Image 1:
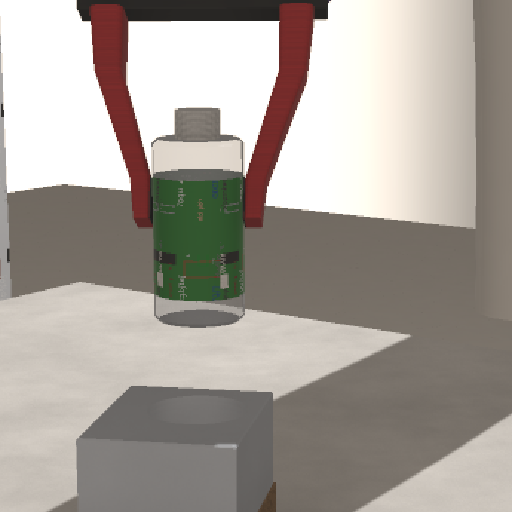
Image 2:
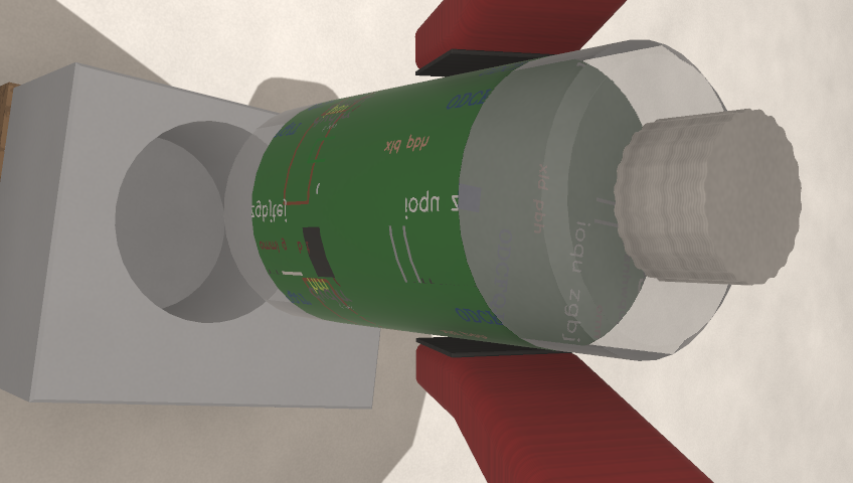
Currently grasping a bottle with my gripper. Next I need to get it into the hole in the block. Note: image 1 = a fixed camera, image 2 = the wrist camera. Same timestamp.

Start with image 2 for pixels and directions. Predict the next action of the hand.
It's lined up and straight, so guide it straight in.
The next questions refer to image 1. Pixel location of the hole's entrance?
(197, 409)
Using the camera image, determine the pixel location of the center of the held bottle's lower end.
(199, 318)
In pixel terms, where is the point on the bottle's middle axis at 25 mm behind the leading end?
(199, 262)
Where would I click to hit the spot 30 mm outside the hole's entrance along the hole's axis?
(196, 343)
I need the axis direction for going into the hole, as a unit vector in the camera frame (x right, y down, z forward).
[0.01, 0.98, 0.20]
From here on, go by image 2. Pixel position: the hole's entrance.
(214, 222)
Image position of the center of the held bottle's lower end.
(314, 212)
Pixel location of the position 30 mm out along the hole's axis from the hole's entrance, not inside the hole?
(284, 220)
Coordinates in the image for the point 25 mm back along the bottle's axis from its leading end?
(395, 209)
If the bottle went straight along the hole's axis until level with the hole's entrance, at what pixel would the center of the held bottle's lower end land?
(213, 215)
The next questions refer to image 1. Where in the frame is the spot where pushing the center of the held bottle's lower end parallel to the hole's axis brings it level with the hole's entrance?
(200, 409)
